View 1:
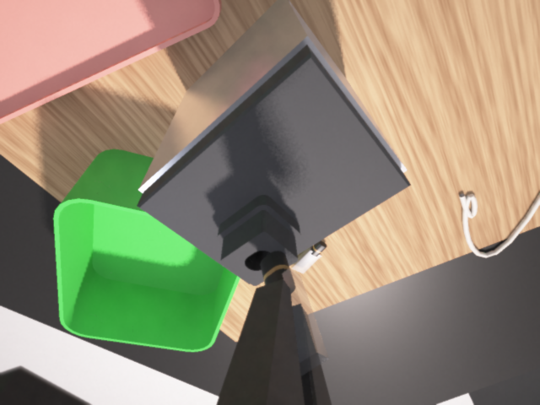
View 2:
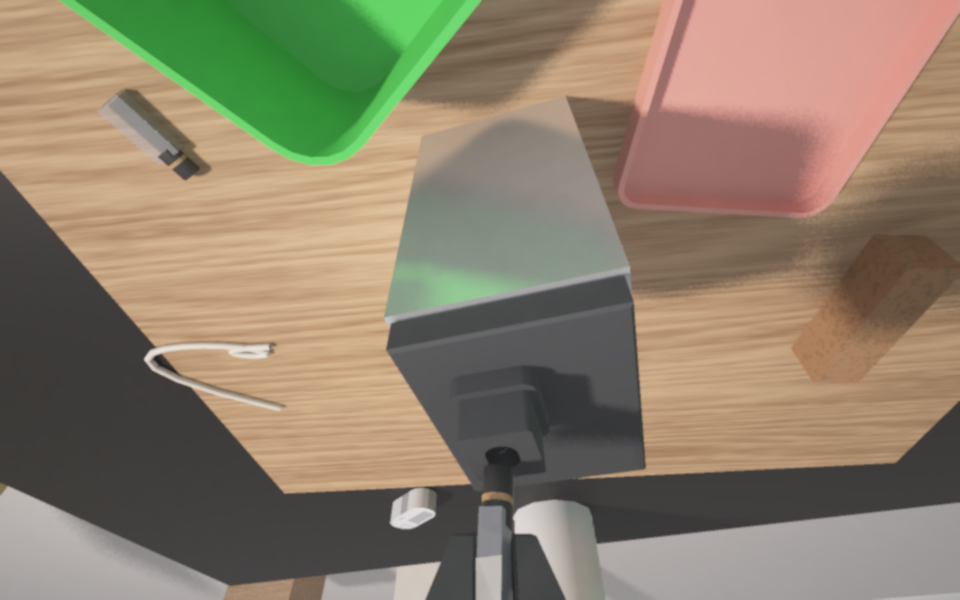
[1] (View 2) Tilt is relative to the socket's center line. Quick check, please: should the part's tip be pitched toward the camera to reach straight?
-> No
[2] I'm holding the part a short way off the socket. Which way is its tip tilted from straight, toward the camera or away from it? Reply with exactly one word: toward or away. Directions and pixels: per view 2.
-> toward
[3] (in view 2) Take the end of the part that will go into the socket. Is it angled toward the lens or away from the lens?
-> Toward the lens
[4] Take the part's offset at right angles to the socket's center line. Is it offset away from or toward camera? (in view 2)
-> Away
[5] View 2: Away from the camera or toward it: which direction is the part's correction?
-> Toward the camera.
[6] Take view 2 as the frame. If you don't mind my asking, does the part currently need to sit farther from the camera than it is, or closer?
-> closer
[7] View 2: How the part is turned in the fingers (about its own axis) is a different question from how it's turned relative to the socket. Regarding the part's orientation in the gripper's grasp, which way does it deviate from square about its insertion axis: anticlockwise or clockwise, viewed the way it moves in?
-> Anticlockwise
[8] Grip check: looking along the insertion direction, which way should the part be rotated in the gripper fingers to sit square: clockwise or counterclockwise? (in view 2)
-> Clockwise
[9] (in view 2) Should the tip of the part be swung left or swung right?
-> It should be swung left.
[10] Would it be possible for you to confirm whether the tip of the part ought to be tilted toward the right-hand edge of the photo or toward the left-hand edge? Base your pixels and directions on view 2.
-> It ought to be tilted toward the left-hand edge.
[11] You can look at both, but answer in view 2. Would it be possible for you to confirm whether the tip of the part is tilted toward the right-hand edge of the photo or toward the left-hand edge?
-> It is tilted toward the right-hand edge.
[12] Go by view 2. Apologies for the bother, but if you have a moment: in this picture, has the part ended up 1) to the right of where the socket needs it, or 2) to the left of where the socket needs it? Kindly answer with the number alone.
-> 2
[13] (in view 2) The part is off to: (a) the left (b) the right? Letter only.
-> a
